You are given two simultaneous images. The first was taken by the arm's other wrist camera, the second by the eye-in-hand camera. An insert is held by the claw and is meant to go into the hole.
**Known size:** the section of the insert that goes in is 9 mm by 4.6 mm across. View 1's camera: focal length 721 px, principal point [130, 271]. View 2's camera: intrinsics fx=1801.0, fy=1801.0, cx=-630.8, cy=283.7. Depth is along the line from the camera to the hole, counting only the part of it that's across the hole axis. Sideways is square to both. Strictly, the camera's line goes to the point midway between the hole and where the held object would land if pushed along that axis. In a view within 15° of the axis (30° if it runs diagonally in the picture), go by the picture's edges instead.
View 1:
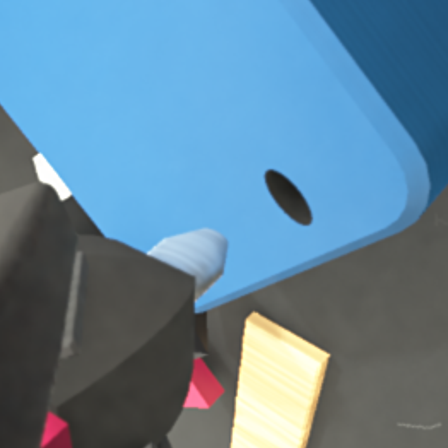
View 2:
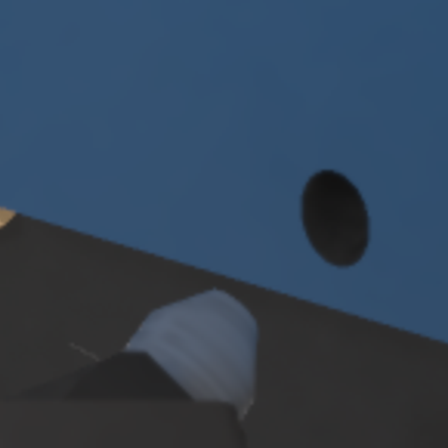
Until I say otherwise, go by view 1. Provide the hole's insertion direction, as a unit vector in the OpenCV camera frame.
[0.65, -0.57, 0.50]

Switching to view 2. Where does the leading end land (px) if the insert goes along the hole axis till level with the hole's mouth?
[333, 190]

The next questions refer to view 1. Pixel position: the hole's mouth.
[288, 197]

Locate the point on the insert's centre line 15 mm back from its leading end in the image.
[138, 306]

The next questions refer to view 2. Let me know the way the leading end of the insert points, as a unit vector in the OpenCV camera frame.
[0.65, -0.64, 0.42]

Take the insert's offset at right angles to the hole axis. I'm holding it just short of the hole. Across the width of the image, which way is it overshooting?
To the left.

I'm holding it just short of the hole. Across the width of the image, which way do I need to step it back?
To the right.

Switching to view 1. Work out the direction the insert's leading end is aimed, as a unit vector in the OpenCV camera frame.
[0.62, -0.53, 0.57]

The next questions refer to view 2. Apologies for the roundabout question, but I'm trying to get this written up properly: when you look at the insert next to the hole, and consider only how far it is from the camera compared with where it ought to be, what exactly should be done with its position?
Move it farther from the camera

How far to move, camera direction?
2.4 mm away from the camera.

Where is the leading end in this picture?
[233, 311]

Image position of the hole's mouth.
[334, 219]

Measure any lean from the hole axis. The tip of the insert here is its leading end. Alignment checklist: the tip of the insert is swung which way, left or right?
left

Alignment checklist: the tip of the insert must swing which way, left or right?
right

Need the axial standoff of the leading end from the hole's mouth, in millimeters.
13.6

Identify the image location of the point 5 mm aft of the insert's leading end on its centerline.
[199, 359]

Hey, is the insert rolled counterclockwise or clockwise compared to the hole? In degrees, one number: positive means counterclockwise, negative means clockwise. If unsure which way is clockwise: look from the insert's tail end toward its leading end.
+42

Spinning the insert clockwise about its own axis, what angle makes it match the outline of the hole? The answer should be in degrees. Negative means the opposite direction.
+42

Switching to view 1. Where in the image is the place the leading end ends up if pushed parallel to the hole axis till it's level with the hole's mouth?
[275, 181]

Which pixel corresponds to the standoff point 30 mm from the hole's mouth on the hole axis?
[141, 336]

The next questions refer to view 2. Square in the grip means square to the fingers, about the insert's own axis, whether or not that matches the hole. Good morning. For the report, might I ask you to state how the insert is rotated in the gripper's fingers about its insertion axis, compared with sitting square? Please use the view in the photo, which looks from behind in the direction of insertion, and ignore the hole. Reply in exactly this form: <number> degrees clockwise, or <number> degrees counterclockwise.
20 degrees clockwise

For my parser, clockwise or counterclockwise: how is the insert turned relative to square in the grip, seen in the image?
clockwise

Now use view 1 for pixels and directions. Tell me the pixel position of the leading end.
[214, 237]

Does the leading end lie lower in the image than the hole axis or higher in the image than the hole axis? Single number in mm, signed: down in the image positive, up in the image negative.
-2.7
